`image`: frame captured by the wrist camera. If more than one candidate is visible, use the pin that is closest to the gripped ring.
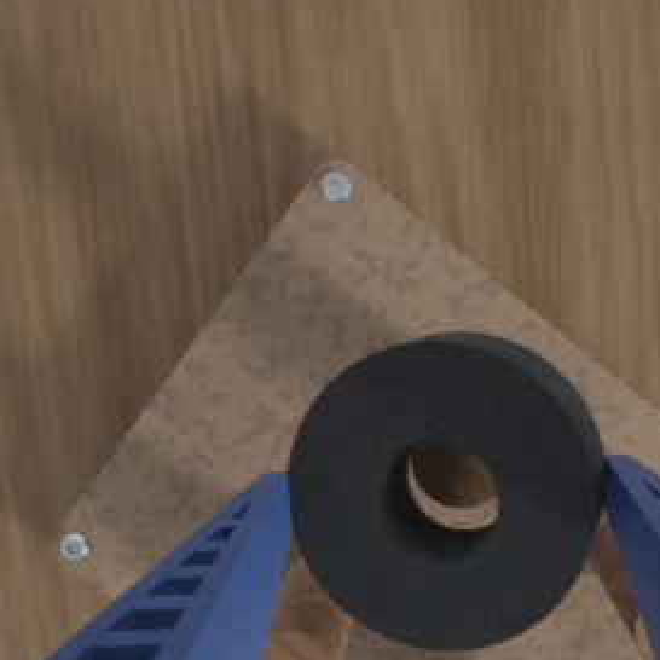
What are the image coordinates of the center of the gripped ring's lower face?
(462, 475)
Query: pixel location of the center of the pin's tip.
(461, 459)
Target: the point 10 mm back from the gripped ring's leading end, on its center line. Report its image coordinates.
(448, 489)
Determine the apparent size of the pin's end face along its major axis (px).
101
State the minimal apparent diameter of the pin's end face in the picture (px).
98
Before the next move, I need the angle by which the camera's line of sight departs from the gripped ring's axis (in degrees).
17
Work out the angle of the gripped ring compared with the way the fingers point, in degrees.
17
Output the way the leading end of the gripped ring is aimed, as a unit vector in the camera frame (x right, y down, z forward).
[0.25, -0.23, 0.94]
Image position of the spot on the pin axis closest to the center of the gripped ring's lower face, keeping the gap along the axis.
(462, 465)
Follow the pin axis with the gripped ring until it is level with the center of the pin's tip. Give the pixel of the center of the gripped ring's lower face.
(461, 469)
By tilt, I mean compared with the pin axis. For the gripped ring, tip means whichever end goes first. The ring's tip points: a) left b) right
b
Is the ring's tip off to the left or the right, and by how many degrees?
The right, 14°
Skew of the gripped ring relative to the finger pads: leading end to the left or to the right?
right
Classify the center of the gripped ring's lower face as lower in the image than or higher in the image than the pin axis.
lower
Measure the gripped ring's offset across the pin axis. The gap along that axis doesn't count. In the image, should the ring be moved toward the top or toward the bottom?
Top
